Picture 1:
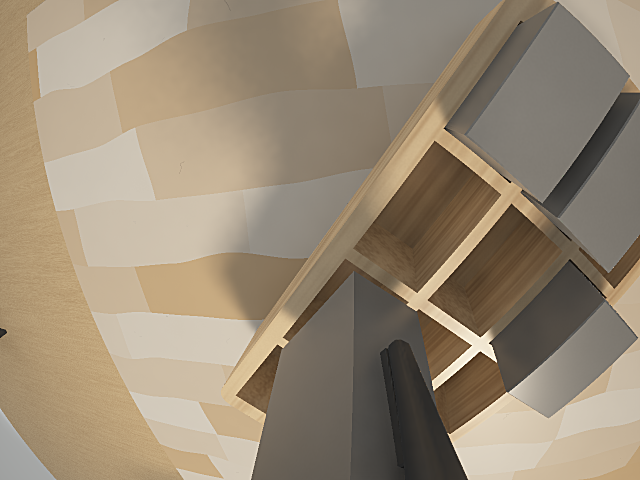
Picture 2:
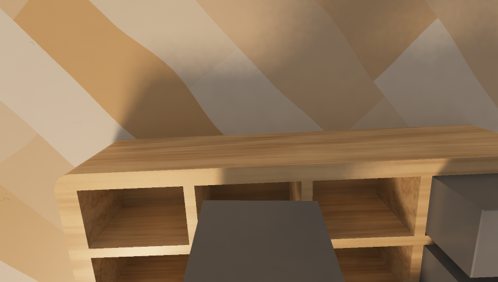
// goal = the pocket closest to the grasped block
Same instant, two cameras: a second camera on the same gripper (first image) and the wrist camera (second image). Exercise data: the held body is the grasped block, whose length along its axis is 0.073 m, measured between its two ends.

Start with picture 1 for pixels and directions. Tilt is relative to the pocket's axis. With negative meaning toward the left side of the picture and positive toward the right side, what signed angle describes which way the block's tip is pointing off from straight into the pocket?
-7°
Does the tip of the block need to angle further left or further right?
Further right
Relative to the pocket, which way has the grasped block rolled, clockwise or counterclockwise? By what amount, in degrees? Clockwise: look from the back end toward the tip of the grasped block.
Clockwise, 3°
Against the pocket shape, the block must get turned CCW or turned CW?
CCW
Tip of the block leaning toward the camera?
Yes
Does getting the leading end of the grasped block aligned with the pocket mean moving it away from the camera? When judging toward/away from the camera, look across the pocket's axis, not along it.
Yes
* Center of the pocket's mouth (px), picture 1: (342, 321)
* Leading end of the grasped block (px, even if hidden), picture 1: (346, 331)
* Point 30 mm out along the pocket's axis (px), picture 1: (328, 371)
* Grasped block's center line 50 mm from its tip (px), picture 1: (340, 451)
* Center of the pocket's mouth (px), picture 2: (249, 213)
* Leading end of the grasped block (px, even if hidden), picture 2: (259, 227)
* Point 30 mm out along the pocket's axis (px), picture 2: (249, 255)
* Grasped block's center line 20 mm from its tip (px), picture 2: (261, 265)
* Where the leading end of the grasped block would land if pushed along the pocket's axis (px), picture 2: (258, 215)
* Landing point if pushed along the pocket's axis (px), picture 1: (349, 315)
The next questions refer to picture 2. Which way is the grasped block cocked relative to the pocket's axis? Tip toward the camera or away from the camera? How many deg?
Toward, 8°
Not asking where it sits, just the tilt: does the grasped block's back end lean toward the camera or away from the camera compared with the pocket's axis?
Away
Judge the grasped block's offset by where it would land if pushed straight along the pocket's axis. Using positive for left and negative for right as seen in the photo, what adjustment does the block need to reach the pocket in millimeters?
+4.4 mm
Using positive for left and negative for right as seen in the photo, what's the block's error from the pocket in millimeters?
-4.4 mm
